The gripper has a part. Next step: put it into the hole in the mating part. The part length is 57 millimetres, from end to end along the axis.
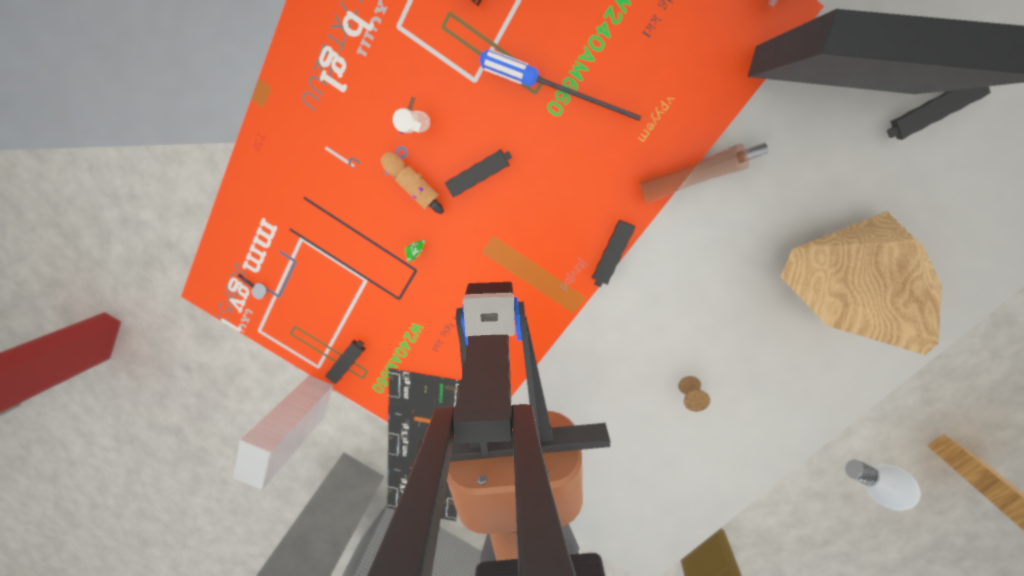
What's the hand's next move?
It's lined up and straight, so guide it straight in.
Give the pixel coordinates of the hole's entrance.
(489, 317)
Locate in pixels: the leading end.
(488, 338)
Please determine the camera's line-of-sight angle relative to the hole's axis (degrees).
20°
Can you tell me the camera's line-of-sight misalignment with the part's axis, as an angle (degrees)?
23°
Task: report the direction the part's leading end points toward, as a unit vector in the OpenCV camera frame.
[-0.02, -0.28, 0.96]
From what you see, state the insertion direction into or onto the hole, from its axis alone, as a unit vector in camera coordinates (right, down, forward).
[-0.02, -0.28, 0.96]
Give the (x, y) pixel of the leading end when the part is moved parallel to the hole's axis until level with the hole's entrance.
(490, 317)
